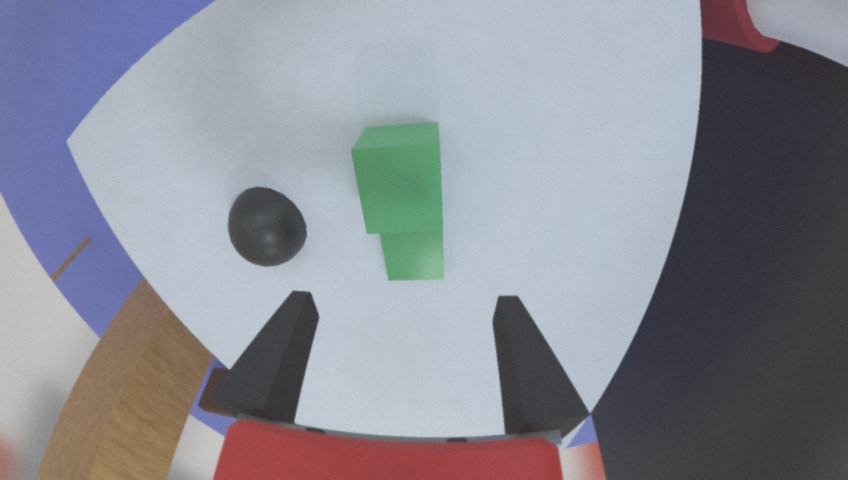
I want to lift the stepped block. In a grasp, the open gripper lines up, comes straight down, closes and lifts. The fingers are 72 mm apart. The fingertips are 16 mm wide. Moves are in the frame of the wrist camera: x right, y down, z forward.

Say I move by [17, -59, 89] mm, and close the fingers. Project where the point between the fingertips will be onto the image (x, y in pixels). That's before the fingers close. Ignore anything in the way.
[437, 190]

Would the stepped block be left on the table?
Yes

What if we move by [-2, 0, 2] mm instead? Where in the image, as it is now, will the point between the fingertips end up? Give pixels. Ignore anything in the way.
[397, 306]

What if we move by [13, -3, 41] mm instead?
[432, 284]

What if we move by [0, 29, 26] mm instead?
[407, 353]

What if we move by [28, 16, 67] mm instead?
[456, 309]
